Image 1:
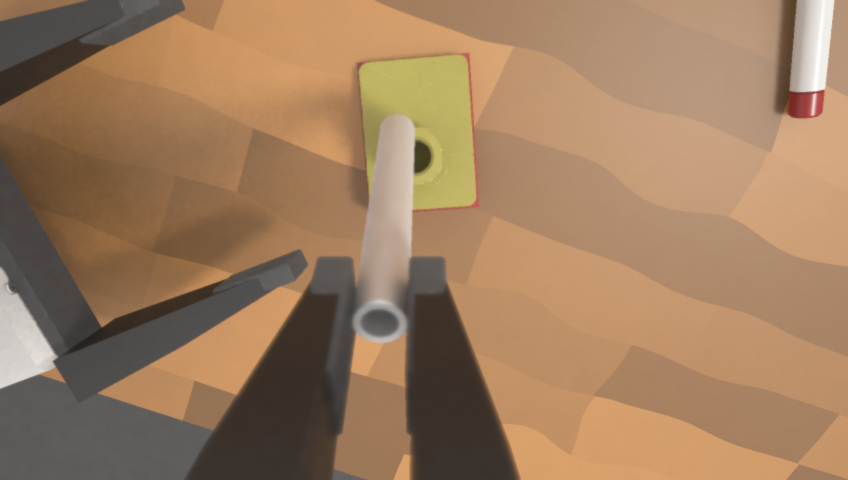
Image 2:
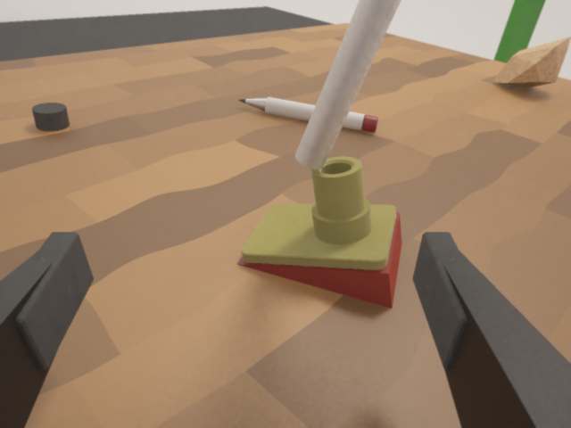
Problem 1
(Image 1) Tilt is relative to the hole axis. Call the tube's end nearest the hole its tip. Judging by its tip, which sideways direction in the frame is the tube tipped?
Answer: Left

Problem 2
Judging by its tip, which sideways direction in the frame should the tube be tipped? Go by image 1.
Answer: Right

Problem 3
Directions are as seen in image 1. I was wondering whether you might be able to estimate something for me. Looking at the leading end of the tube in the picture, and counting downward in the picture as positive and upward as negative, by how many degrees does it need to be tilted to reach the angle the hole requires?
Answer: +29°

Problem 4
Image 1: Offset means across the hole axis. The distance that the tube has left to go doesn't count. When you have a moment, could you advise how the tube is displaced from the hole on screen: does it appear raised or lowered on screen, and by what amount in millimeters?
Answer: Raised, 8.1 mm

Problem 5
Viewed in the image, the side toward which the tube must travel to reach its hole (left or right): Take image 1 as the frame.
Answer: Right

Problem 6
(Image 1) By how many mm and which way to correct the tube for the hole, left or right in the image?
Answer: 5.1 mm right

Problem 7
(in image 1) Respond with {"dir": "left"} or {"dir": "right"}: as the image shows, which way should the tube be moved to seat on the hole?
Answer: {"dir": "right"}
